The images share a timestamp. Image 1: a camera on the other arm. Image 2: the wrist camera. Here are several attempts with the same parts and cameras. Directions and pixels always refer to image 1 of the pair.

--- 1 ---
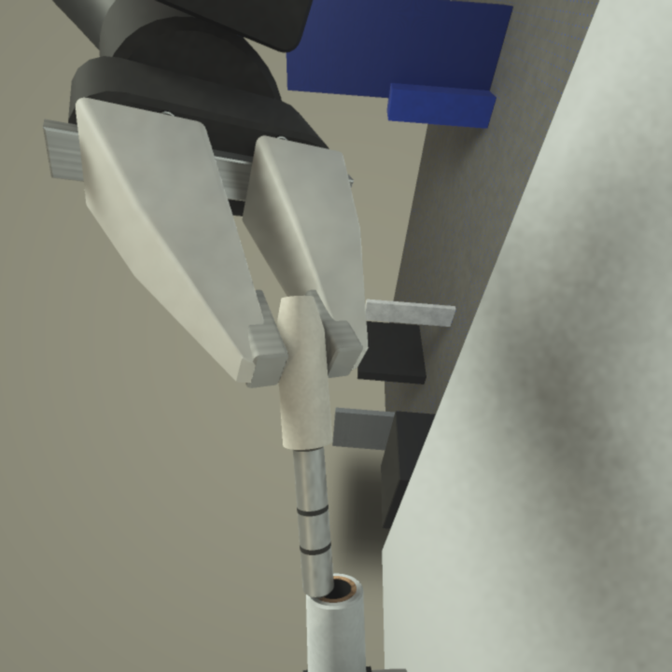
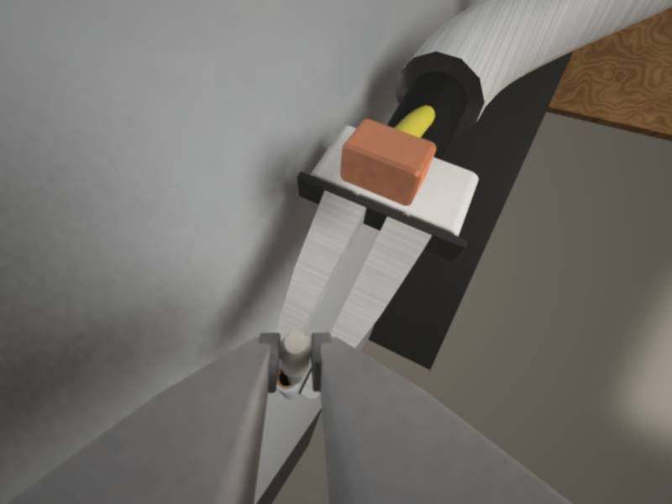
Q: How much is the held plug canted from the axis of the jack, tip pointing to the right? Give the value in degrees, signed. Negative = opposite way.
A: 3

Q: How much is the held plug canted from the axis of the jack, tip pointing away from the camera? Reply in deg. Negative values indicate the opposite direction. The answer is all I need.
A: 3
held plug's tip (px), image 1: (318, 591)

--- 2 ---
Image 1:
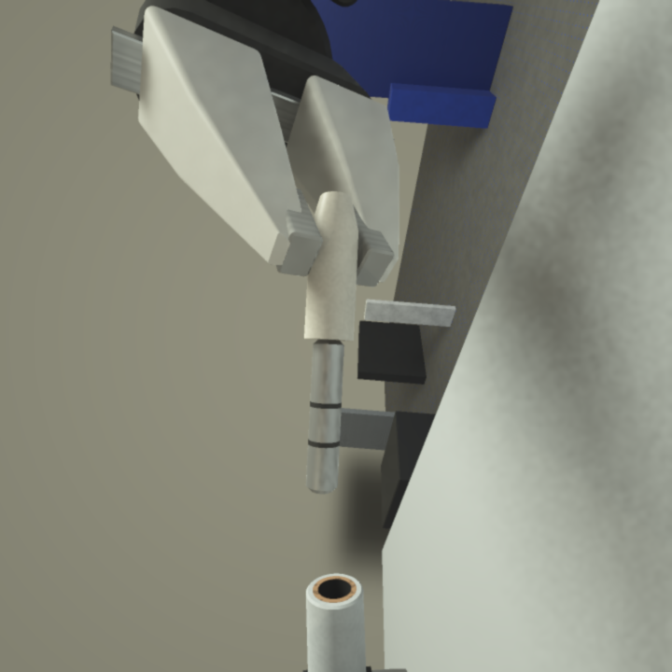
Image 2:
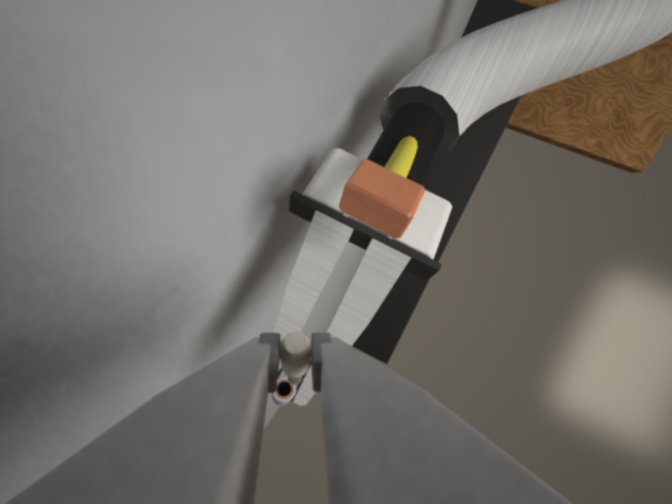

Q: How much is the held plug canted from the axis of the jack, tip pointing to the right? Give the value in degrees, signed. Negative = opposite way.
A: -5

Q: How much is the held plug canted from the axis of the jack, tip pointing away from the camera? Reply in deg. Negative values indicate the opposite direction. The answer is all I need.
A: 1
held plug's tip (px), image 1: (321, 489)

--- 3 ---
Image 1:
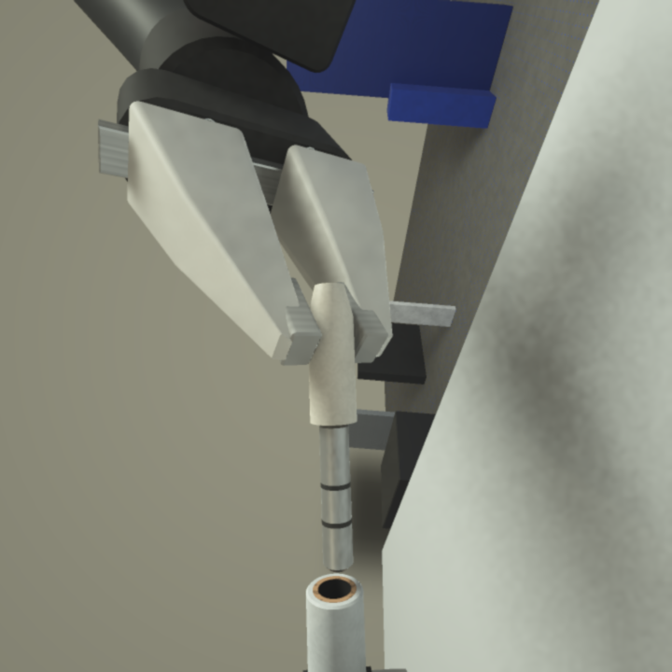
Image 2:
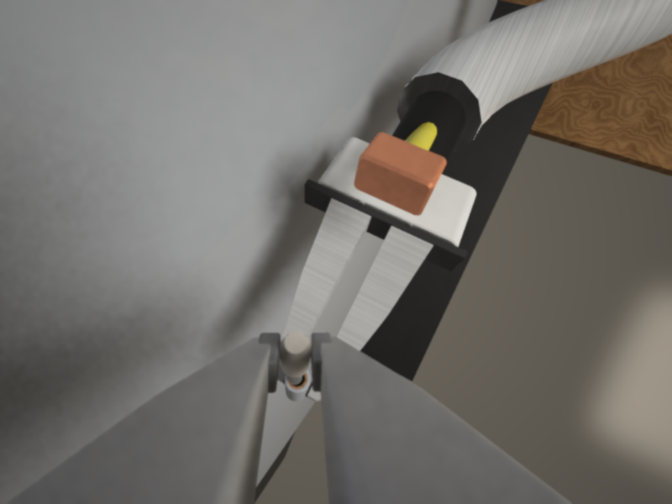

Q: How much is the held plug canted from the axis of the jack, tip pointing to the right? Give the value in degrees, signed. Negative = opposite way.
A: 0

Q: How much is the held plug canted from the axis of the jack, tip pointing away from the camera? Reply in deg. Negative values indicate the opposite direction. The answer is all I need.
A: 0
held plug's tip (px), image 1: (338, 566)
